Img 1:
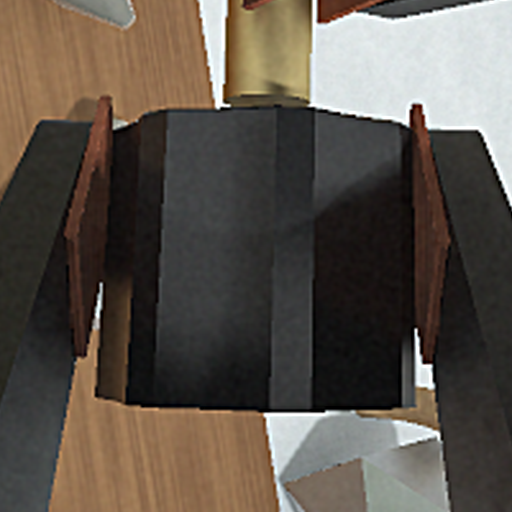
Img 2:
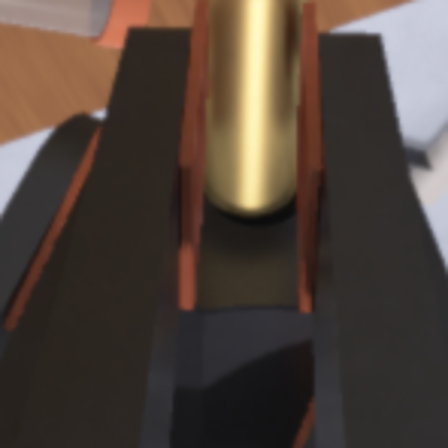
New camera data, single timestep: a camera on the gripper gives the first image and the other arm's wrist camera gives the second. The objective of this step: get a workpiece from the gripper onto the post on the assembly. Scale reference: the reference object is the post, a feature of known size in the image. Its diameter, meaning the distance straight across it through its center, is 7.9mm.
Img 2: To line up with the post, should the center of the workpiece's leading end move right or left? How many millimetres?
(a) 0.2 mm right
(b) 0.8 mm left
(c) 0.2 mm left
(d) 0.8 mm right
b
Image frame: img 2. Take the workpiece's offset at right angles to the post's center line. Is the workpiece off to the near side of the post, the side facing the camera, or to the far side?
far
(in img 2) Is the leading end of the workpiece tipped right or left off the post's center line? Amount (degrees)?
0 degrees
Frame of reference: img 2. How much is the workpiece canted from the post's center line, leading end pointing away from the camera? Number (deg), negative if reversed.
0
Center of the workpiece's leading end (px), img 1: [265, 133]
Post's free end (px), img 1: [266, 102]
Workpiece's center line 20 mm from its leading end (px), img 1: [259, 365]
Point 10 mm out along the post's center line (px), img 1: [264, 215]
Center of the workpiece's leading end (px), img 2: [257, 191]
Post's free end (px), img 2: [249, 180]
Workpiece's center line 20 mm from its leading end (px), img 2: [251, 350]
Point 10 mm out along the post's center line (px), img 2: [245, 265]
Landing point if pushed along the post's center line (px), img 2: [258, 169]
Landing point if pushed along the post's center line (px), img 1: [266, 105]
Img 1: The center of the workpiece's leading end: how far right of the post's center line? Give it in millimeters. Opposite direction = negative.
-0.1
